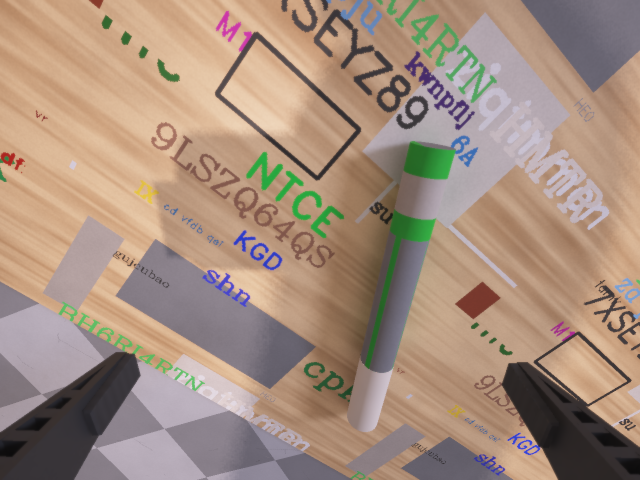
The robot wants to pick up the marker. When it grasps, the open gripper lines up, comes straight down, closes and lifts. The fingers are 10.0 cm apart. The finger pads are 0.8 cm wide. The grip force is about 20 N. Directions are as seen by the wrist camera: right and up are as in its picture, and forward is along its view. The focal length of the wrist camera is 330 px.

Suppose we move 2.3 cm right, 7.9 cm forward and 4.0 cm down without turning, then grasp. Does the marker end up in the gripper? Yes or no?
Yes
